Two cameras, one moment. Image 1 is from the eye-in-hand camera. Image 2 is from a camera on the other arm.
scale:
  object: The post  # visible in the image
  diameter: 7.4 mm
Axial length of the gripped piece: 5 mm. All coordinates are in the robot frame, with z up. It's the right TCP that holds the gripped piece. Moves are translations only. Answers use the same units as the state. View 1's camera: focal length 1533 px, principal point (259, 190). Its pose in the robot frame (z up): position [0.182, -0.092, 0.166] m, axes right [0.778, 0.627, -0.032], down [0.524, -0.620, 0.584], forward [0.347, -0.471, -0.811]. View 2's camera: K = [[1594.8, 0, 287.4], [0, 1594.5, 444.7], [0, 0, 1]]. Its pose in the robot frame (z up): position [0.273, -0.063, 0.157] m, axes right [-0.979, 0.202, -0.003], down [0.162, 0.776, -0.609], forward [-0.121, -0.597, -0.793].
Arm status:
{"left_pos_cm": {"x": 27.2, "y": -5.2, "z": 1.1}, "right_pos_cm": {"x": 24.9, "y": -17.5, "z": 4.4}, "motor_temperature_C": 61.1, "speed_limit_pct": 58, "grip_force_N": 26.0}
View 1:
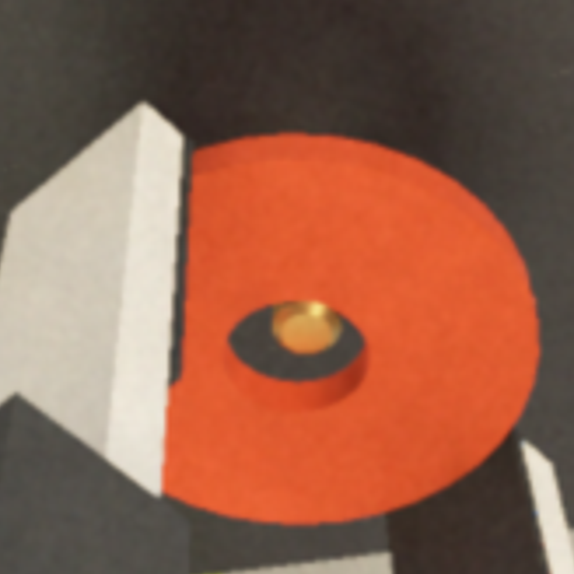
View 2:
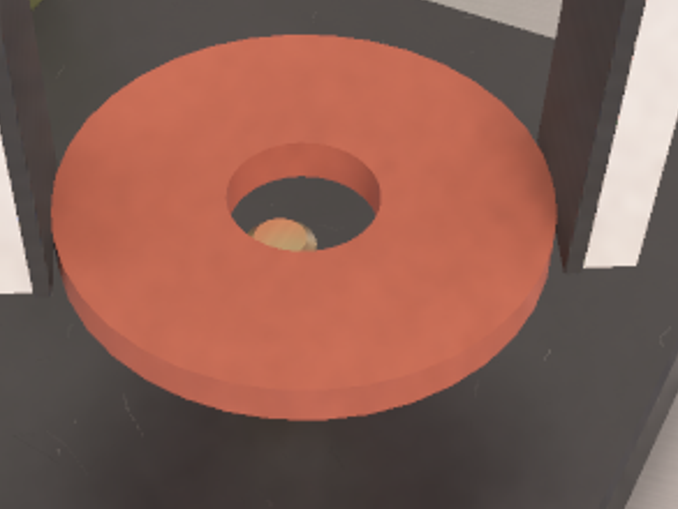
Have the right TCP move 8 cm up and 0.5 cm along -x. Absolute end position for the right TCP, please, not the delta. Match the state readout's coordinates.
{"x": 24.4, "y": -17.5, "z": 12.4}
